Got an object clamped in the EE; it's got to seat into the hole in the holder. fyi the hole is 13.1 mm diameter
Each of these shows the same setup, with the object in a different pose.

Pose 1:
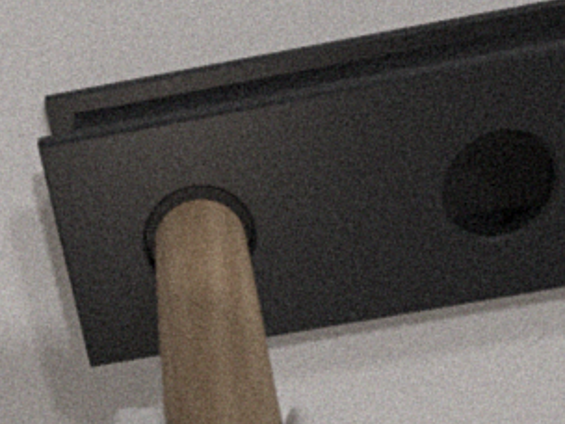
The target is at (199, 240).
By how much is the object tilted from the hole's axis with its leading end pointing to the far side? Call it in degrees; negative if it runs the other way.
0

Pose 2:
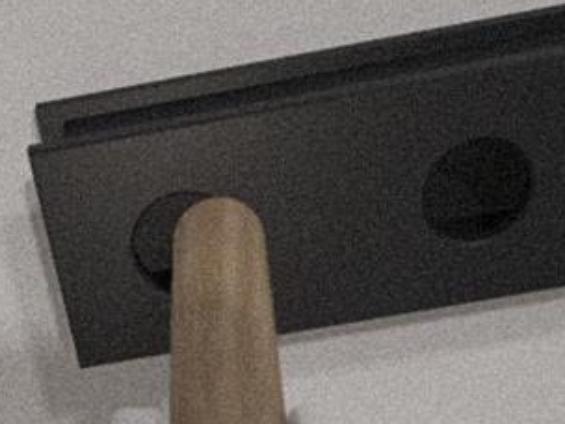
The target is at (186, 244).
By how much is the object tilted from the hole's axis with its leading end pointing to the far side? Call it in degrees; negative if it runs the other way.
0

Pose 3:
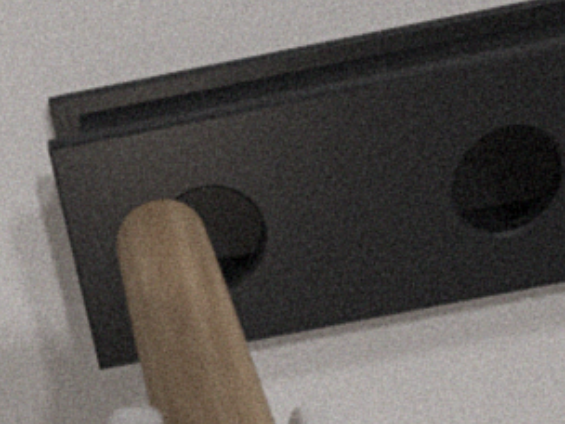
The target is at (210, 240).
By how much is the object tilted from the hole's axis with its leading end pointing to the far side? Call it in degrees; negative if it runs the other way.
-1

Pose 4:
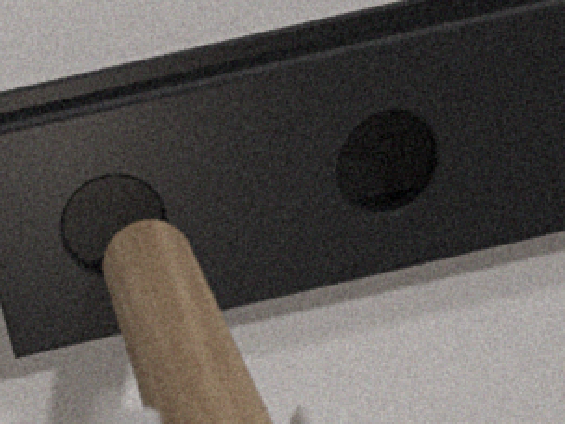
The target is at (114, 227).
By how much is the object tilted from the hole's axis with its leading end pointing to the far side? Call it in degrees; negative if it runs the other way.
0

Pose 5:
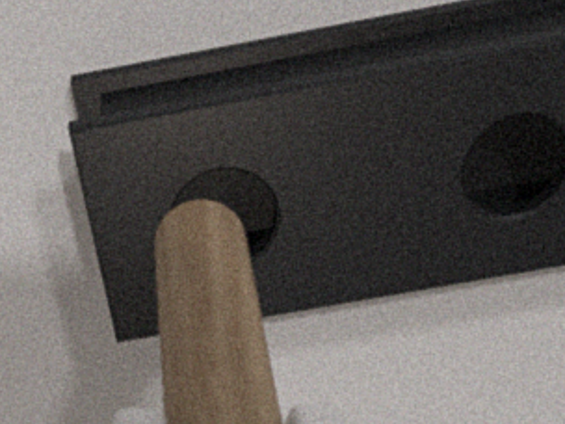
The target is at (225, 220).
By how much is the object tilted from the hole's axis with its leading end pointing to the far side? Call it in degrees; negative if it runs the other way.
3

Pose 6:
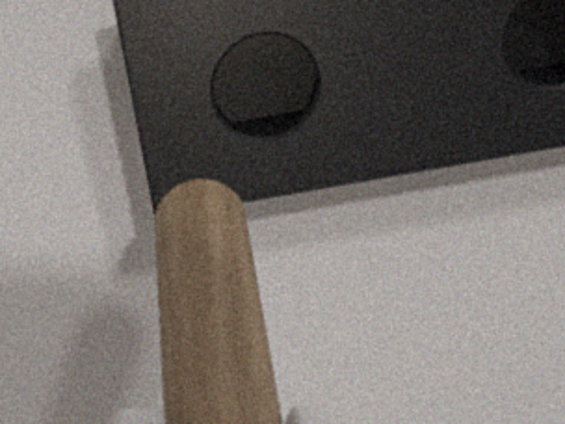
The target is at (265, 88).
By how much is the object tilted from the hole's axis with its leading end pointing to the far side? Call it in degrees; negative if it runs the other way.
0
